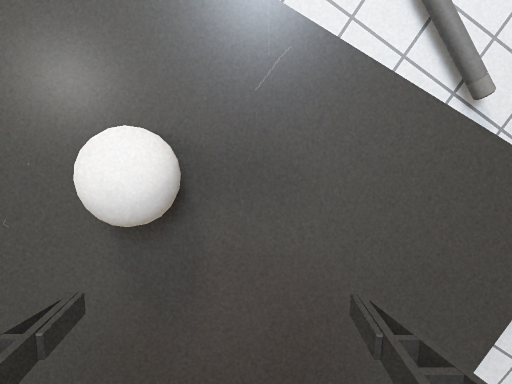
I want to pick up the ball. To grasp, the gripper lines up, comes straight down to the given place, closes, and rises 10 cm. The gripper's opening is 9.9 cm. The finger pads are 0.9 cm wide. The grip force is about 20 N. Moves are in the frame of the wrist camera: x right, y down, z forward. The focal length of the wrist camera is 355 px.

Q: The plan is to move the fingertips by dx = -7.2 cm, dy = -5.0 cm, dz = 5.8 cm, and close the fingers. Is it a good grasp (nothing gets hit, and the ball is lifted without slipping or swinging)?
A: Yes.

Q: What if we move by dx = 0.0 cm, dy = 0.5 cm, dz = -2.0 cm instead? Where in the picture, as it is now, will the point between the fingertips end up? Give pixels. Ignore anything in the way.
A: [212, 339]

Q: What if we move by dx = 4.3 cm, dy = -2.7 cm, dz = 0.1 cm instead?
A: [331, 230]

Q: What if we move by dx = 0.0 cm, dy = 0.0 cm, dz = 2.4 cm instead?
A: [224, 286]
